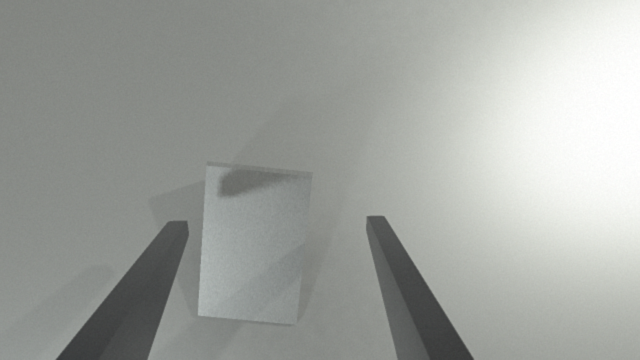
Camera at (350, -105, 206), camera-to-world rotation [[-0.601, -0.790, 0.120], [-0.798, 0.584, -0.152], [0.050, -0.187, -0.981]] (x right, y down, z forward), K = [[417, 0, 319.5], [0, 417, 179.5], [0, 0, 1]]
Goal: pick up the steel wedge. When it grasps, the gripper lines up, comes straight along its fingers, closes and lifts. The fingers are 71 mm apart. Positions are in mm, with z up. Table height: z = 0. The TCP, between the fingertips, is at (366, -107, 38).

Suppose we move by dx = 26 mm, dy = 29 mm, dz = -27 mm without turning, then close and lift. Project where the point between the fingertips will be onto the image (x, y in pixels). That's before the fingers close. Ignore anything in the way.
(196, 220)

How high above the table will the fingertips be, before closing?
12 mm

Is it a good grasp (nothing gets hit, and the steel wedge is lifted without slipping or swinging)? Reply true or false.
false
